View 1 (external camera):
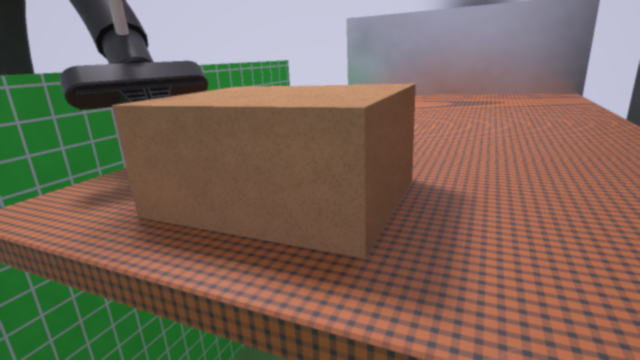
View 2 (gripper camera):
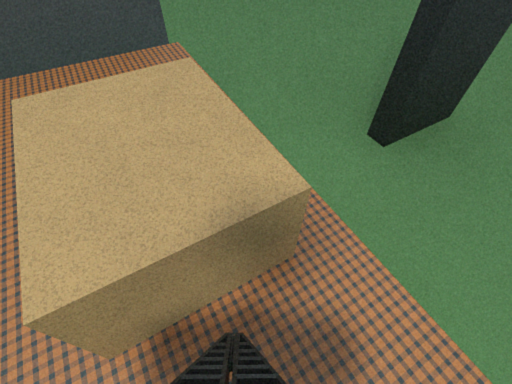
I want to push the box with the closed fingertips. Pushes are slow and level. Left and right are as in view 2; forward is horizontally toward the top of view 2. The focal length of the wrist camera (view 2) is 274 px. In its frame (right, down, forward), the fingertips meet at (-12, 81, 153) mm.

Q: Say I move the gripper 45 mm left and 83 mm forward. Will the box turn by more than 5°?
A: No.

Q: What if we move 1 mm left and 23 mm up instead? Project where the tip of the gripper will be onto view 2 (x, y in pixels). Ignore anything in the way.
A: (230, 326)

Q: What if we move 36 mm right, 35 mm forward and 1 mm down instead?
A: (293, 278)

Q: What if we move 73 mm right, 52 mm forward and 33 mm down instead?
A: (334, 272)

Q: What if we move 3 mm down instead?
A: (234, 338)
